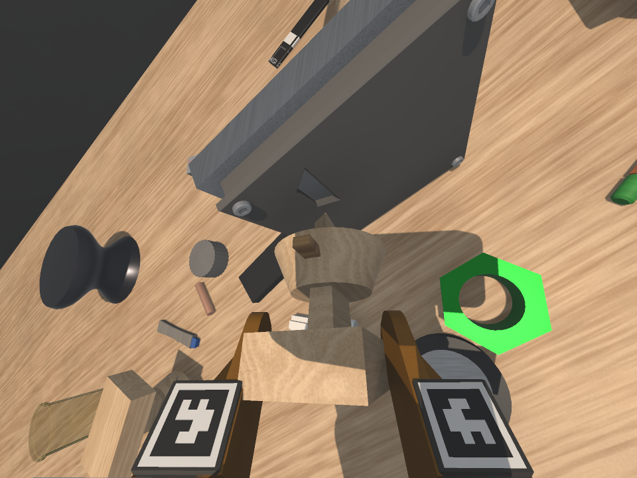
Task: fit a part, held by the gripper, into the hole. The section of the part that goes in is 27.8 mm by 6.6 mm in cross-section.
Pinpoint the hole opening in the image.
(316, 193)

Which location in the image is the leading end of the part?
(329, 230)

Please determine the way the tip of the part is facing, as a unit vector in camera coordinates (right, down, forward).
[-0.01, -0.89, 0.46]

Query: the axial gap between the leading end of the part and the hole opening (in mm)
13 mm

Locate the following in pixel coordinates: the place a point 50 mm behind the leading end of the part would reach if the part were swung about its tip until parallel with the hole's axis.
(395, 345)

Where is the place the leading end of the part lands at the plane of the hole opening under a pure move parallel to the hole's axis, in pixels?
(315, 206)

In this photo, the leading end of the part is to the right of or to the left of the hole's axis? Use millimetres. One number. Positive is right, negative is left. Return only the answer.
-3

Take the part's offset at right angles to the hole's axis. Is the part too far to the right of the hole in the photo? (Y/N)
N

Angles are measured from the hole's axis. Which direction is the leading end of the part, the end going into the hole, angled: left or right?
right

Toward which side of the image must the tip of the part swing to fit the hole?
Left

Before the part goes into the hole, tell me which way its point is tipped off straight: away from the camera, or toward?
Away

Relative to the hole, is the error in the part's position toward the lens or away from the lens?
Away from the lens

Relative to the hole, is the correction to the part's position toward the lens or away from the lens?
Toward the lens

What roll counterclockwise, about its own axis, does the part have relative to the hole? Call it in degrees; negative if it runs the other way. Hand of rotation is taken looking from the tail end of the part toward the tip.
-9

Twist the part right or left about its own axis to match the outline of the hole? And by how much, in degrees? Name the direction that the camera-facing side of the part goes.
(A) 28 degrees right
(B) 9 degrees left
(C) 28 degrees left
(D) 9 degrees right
B

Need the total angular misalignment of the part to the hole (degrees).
26 degrees
